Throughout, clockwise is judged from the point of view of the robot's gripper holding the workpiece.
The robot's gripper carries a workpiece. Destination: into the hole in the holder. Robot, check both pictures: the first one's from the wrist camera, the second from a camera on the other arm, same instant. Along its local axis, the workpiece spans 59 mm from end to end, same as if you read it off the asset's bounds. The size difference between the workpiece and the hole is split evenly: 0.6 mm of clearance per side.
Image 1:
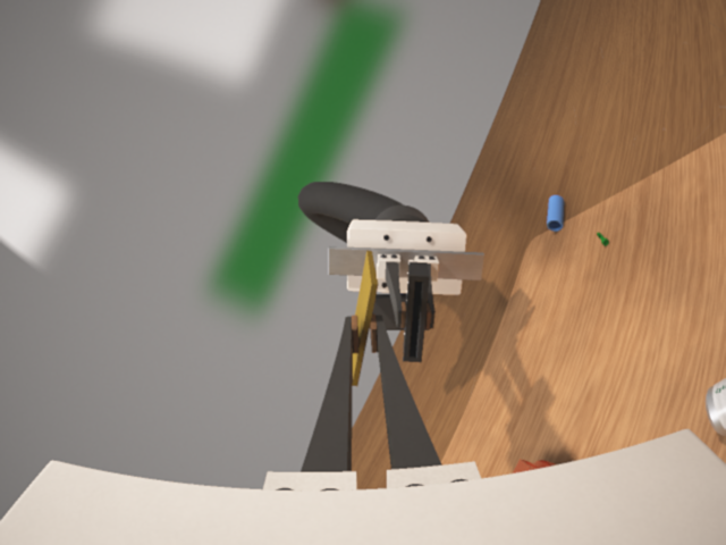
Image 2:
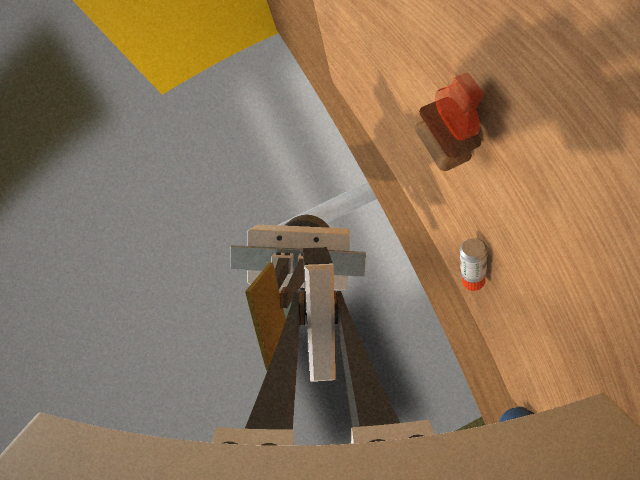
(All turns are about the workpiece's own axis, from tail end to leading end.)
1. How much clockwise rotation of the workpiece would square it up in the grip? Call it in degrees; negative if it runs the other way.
-13

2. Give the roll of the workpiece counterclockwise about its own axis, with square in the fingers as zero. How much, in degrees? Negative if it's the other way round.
-13
